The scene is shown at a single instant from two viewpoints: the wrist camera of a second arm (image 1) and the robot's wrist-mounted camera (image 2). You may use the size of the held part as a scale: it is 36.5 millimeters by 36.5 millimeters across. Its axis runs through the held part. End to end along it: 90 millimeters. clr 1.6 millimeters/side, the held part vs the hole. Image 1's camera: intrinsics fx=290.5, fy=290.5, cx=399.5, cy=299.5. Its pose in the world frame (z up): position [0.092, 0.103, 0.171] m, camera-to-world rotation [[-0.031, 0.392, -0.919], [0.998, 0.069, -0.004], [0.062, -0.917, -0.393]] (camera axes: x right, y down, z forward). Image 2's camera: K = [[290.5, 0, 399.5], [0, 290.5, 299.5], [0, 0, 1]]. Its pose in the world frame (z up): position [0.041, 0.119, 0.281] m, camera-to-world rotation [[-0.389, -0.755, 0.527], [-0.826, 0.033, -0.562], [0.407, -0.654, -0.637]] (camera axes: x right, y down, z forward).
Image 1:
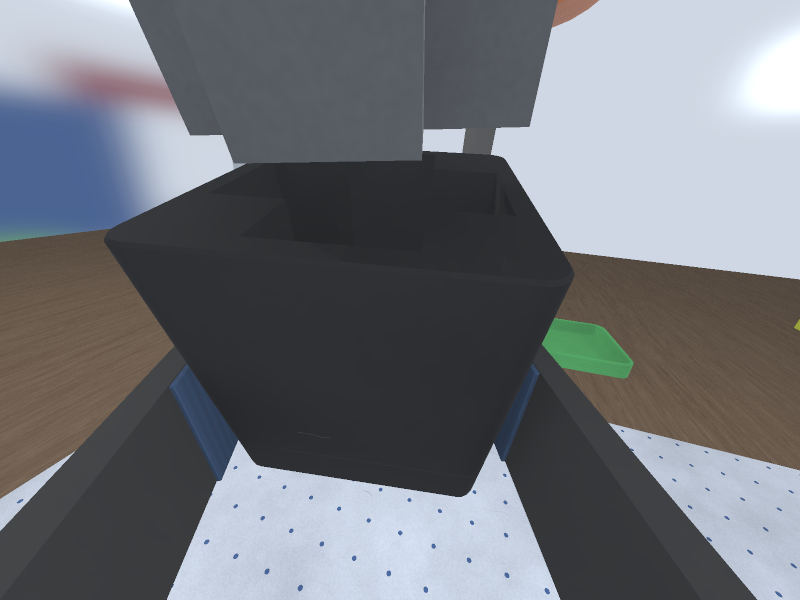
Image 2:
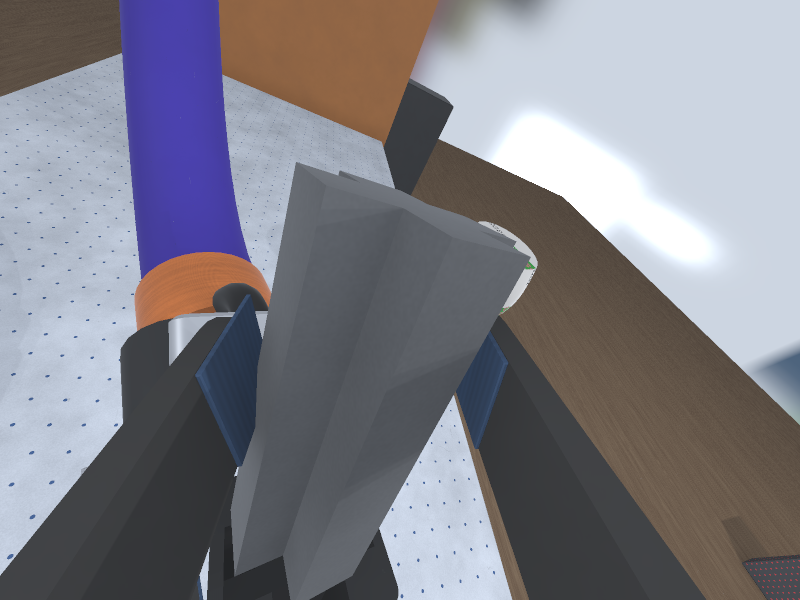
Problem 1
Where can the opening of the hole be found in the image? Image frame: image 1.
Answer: x=370, y=182
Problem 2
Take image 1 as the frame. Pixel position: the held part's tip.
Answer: x=363, y=118
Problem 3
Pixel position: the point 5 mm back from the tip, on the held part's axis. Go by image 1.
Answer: x=358, y=67
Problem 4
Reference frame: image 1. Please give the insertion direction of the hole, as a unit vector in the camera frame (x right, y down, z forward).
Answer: [-0.03, 0.78, 0.63]
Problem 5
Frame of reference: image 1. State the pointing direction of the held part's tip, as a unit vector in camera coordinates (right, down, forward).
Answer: [0.04, 0.75, 0.66]
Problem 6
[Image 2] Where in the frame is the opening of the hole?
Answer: x=302, y=537
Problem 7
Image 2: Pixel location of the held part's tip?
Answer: x=305, y=513
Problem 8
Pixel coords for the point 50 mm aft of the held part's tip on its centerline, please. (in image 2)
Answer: x=352, y=383
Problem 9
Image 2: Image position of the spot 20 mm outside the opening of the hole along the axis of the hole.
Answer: x=314, y=502
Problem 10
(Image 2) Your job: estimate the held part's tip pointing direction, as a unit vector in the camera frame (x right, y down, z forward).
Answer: [-0.34, 0.86, 0.39]
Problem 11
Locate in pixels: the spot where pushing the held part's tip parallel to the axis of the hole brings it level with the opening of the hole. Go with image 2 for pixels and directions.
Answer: x=300, y=527
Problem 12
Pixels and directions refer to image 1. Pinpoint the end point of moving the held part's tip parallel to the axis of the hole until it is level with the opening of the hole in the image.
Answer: x=366, y=187
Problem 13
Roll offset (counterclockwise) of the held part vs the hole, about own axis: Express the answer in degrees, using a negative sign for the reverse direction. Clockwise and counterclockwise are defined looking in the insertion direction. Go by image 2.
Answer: +3.3
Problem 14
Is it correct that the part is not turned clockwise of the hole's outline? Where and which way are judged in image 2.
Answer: Yes
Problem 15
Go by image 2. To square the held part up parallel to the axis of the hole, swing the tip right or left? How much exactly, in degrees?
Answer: Right, 1.4°
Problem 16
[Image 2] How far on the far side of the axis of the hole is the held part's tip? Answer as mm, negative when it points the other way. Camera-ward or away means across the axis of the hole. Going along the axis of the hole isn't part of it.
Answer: +2.2
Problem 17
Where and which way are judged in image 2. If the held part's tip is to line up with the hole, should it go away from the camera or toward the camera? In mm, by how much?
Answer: Toward, 2.2 mm
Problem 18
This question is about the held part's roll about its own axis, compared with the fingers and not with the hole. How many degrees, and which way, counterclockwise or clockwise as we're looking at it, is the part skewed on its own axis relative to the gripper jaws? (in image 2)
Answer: 23.8 degrees counterclockwise
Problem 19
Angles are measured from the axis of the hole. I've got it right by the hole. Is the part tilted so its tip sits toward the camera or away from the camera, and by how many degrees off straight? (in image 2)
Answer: Tip toward the camera, 3.9°
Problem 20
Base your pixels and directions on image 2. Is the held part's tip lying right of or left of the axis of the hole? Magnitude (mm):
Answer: Left, 1.4 mm
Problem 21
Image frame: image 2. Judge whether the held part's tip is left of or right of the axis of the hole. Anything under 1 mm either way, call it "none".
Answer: Left
